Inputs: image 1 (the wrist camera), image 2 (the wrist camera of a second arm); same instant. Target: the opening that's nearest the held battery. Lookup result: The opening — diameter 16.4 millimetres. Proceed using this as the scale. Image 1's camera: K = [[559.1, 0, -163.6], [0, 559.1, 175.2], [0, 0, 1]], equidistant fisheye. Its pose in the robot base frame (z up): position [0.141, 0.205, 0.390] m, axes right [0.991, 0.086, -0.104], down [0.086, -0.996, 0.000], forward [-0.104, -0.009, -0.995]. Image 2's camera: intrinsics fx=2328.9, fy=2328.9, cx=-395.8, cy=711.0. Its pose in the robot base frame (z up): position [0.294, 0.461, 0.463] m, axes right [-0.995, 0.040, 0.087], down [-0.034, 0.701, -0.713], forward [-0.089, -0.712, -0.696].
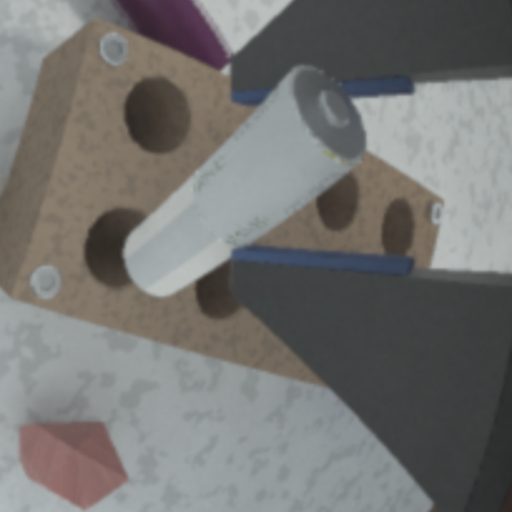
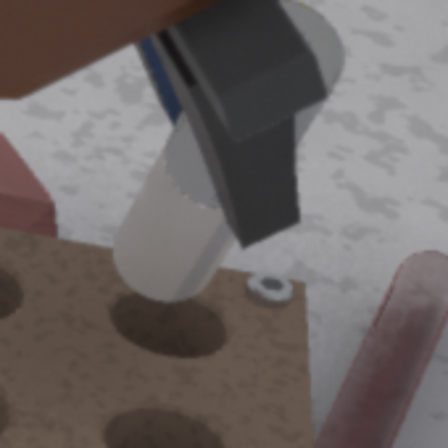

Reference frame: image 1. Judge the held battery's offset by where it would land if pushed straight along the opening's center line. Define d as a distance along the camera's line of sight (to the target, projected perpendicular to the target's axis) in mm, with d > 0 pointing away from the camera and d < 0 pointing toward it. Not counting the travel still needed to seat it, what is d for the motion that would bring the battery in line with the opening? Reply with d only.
-3
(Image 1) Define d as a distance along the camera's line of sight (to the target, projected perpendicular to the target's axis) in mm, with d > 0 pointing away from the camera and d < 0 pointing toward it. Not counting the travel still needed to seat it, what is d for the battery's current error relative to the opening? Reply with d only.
3
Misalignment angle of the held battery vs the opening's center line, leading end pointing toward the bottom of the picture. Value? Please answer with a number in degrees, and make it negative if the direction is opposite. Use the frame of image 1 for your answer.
28
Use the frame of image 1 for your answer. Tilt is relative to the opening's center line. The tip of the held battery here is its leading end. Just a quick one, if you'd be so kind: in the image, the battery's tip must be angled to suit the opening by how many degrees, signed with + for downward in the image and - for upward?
-28°
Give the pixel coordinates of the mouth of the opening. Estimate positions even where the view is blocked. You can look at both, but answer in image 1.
(121, 248)
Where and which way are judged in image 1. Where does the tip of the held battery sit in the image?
(155, 260)
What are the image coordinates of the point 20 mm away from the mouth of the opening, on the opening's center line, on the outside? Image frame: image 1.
(165, 262)
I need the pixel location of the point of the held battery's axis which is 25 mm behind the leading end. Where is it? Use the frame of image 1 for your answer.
(229, 202)
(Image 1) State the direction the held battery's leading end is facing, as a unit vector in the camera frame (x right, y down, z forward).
[0.01, 0.47, 0.88]
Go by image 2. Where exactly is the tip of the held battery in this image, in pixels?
(163, 255)
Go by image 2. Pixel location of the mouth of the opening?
(169, 321)
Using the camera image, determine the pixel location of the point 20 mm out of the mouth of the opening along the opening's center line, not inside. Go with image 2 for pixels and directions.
(208, 197)
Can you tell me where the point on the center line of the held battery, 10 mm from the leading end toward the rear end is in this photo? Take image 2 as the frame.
(185, 219)
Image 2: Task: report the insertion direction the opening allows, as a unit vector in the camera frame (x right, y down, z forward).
[-0.09, 0.71, 0.70]
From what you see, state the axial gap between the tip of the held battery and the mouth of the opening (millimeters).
10
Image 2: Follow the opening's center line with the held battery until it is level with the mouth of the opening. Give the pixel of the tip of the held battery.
(145, 316)
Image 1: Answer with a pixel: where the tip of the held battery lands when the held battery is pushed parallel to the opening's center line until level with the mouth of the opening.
(135, 253)
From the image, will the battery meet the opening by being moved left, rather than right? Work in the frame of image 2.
No
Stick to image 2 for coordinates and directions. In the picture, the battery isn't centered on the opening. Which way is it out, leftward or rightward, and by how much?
Leftward, 3 mm
